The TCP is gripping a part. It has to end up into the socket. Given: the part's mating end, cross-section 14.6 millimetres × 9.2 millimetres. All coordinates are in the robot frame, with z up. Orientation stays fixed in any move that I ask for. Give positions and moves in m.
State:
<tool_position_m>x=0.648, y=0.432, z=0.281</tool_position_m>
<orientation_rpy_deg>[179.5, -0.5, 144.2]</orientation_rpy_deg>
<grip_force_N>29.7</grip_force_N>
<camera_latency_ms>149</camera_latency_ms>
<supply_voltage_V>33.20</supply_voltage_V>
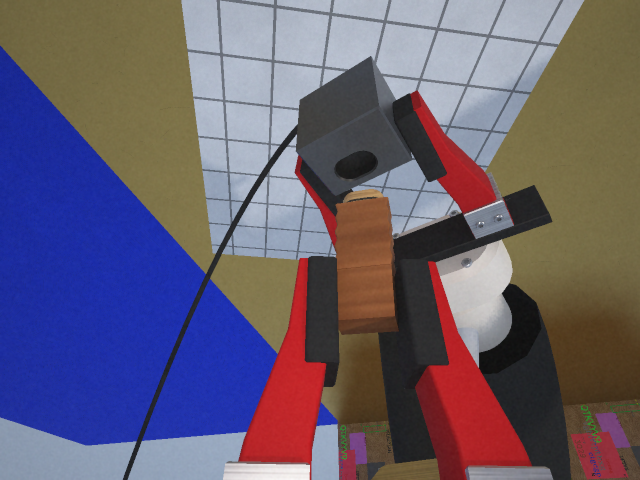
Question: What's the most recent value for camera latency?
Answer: 149 ms
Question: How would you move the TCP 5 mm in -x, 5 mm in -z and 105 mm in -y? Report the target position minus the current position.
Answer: x=-0.005, y=-0.105, z=-0.005
